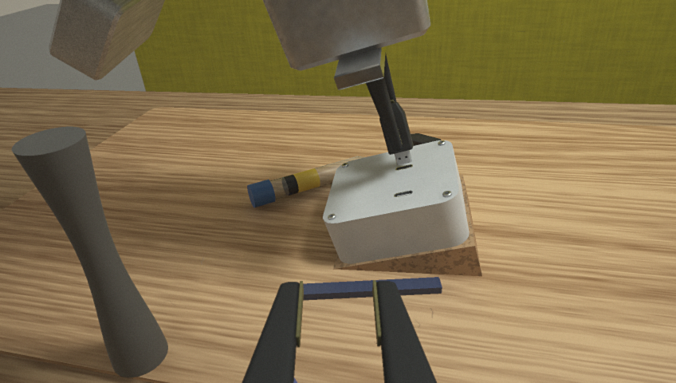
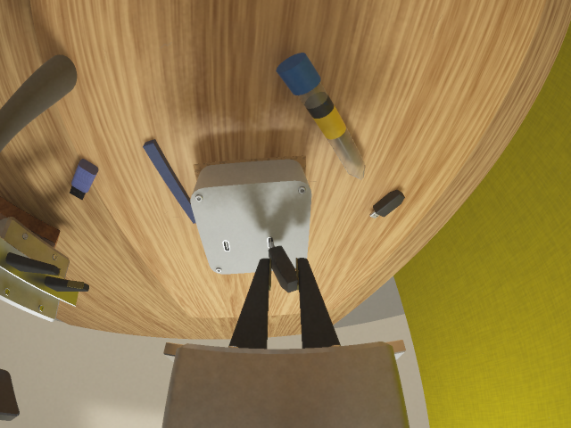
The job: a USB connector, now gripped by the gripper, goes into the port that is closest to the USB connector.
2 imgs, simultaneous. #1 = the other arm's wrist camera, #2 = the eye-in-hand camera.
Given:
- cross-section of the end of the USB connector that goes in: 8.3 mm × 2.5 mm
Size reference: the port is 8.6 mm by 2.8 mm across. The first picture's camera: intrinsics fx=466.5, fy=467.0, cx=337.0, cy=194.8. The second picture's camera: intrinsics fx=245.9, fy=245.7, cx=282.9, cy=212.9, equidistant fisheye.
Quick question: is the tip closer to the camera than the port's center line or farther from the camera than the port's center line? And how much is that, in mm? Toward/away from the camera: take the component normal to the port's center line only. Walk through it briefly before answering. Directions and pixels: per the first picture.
The first picture: tip at [404, 163], port at [404, 167]
The second picture: tip at [271, 246], port at [270, 242]
Let g be the gap along the axis, d the offset away from the first picture's camera, and s the offset to the right in the first picture
s ≈ 0.9 mm
In the first picture it looks 2.1 mm out along the axis: 0.89 g + 0.46 d = 2.1
In the second picture it looks 0.0 mm across the axis (right is positive): 0.99 d + 0.12 s = 0.0
Solving: g = 2.4 mm, d = -0.1 mm
Answer: closer, 0.1 mm
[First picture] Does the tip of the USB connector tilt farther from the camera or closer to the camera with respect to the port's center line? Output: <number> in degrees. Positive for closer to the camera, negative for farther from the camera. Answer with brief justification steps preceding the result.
If it were straight, the USB connector would be seen about 63° from end-on
It's seen about 78° from end-on
Its rear end leans 78 - 63 = 15° farther from the camera, so its tip points closer to the camera
Answer: 15
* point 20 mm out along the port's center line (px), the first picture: [394, 134]
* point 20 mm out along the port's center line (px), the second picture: [273, 268]
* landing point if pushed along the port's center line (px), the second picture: [270, 243]
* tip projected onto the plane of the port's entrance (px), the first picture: [405, 167]
